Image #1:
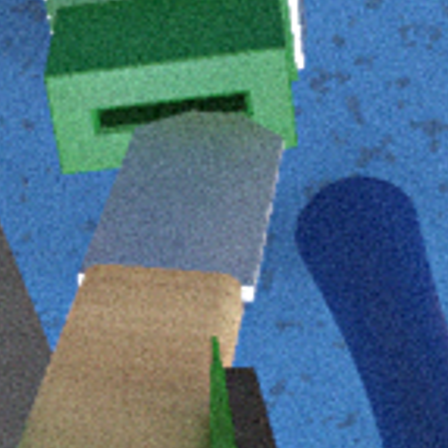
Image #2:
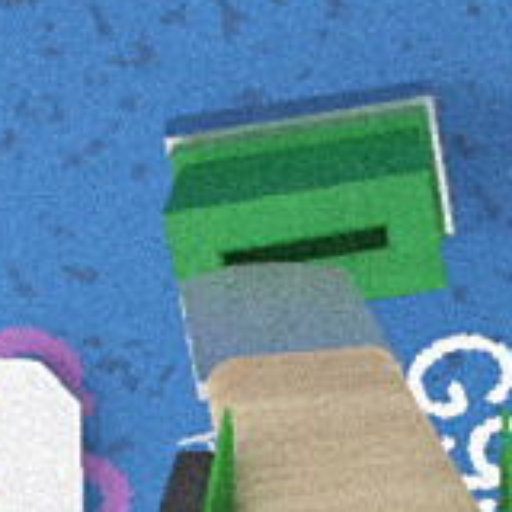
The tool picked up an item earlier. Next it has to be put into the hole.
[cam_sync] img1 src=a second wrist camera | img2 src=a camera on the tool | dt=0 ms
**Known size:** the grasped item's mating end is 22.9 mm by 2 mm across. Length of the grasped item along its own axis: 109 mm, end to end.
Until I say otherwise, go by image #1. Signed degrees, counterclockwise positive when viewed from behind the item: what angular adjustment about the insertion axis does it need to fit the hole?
+7.3
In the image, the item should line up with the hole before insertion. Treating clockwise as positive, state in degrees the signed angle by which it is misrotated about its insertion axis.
+7.3°
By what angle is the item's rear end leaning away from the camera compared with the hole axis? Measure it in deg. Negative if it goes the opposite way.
1.6
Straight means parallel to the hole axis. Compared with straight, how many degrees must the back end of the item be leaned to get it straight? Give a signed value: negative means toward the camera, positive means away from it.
-1.6°
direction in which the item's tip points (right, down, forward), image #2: [-0.20, -0.19, 0.96]
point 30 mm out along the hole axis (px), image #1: (170, 200)
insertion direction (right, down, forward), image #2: [-0.05, -0.22, 0.97]
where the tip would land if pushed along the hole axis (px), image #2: (258, 260)
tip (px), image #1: (215, 115)
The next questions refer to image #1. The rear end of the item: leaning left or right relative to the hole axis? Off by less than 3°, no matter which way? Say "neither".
left
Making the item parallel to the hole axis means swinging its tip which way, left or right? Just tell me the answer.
left
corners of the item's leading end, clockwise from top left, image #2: (229, 266), (283, 261), (283, 268), (230, 272)
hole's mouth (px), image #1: (171, 112)
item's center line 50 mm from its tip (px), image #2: (300, 379)
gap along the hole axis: 3.1 mm
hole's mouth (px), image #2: (305, 252)
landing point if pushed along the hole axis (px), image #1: (215, 106)
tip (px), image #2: (256, 267)
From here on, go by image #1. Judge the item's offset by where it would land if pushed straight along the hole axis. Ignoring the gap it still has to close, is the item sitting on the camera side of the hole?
Yes
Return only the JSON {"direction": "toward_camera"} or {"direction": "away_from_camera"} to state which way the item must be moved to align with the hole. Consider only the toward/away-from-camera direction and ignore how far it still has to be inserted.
{"direction": "away_from_camera"}
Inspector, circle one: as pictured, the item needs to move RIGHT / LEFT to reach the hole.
Left
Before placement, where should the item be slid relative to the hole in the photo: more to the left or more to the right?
It should be slid more to the left.
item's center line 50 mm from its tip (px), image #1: (165, 284)
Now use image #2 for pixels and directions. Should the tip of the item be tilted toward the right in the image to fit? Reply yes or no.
yes
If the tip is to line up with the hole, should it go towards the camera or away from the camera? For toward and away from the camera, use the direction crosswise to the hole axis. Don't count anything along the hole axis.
towards
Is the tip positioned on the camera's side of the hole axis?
no
